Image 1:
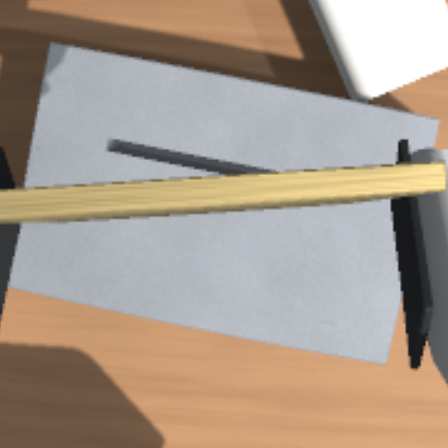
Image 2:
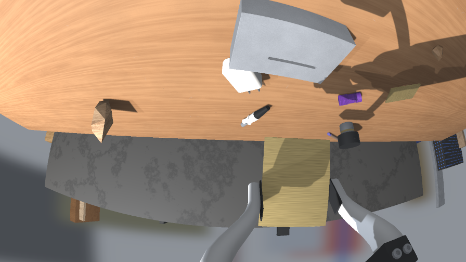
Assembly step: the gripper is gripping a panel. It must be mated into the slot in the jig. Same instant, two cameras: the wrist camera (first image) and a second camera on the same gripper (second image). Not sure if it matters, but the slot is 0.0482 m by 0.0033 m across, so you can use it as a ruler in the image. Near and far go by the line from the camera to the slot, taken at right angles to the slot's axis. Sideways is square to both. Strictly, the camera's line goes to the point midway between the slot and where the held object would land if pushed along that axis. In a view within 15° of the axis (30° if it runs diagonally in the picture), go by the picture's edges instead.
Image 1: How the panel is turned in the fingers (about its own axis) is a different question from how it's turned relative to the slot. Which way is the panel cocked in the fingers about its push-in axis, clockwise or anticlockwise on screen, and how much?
anticlockwise, 2.9°

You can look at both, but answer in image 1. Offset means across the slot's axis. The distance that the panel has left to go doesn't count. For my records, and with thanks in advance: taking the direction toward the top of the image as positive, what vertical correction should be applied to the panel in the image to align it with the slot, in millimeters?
+3.0 mm

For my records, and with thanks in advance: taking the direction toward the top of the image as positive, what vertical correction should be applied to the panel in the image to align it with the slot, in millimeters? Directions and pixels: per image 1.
+3.0 mm

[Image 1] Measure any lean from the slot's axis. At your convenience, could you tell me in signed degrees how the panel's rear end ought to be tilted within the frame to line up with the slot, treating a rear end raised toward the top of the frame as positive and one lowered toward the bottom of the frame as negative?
-6.8°

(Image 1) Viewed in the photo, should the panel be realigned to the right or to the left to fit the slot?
Left

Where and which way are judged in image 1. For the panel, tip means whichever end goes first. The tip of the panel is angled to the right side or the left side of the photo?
It is angled to the left side.

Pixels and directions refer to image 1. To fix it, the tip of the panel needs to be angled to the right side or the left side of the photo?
It needs to be angled to the right side.

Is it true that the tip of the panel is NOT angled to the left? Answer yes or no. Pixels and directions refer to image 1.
no

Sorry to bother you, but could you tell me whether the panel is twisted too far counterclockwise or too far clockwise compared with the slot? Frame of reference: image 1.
Counterclockwise
